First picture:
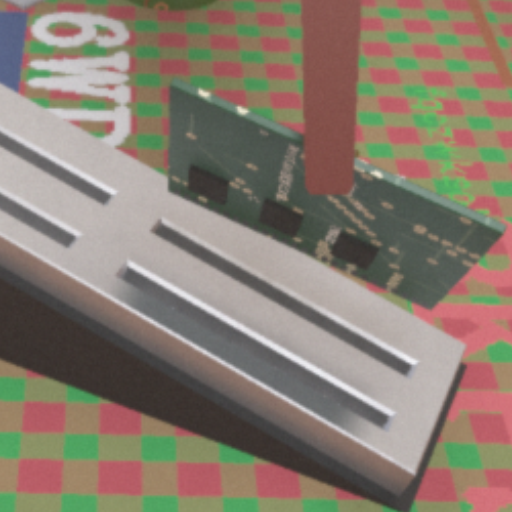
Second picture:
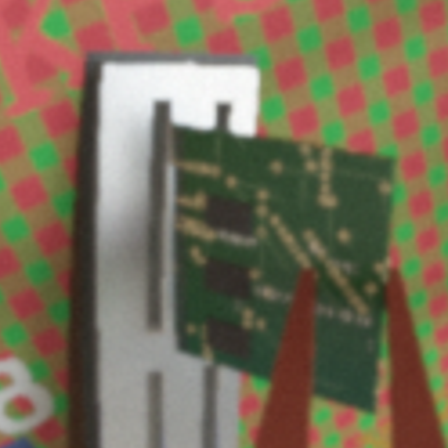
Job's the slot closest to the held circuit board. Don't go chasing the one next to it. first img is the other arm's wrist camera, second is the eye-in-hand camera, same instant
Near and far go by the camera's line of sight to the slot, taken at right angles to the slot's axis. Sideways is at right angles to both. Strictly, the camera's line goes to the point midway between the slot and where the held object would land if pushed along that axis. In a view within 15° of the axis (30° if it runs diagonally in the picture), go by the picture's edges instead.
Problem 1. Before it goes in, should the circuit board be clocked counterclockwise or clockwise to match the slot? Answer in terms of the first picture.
clockwise
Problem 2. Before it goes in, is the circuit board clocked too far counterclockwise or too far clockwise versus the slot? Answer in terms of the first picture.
counterclockwise
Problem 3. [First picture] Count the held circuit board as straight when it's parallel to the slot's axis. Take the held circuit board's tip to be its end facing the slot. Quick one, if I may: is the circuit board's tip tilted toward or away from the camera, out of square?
Away
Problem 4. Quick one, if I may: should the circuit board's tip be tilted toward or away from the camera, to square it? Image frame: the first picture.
Toward
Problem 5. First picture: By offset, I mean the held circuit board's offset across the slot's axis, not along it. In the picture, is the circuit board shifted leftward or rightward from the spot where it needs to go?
It's shifted leftward.
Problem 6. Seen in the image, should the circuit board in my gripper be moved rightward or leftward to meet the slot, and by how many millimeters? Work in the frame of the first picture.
Rightward, 2 mm
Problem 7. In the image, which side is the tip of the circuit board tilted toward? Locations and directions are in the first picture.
Right
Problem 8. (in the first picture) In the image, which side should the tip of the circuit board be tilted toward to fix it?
Left
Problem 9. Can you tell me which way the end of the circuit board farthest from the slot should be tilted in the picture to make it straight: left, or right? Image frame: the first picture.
Right
